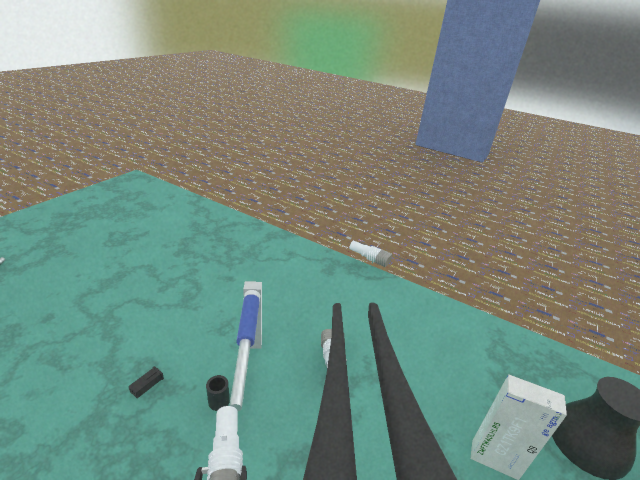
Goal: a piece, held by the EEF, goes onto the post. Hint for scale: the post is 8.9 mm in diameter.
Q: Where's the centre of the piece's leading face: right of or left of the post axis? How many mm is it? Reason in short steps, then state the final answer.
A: Leading end at (227, 411), post at (235, 407)
Gap along the axis ≈ 4.3 mm
Pushed straight on, it lands at (228, 406)
Its miss has a component of 7.5 px left
Scale that way ≈ 1.46 px/mm
Offset = 7.5 / 1.46 = 5.1 mm
So: left, 5.1 mm
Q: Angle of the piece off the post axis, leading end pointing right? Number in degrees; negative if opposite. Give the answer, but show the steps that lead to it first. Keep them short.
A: Leading end at (227, 411)
30 mm back along its center line: (225, 456)
If it were straight, that would be at (219, 456)
The difference has a component of 6.0 px right
At about 1.64 px/mm, that's 6.0 / 1.64 = 3.7 mm
Its rear end leans asin(3.7 / 30) = 7° that way, so its leading end points left
So: -7
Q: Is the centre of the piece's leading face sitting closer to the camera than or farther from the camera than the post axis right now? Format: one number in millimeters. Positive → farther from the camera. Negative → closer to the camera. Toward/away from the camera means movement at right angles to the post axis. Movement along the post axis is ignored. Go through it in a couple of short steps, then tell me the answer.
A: Leading end at (227, 411), post at (235, 407)
Gap along the axis ≈ 4.3 mm
Pushed straight on, it lands at (228, 406)
Its miss has a component of 1.1 px closer to the camera
Scale that way ≈ 0.86 px/mm
Offset = 1.1 / 0.86 = 1.3 mm
So: -1.3
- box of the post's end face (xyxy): [229, 404, 241, 411]
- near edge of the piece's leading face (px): (228, 405)
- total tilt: 7 degrees
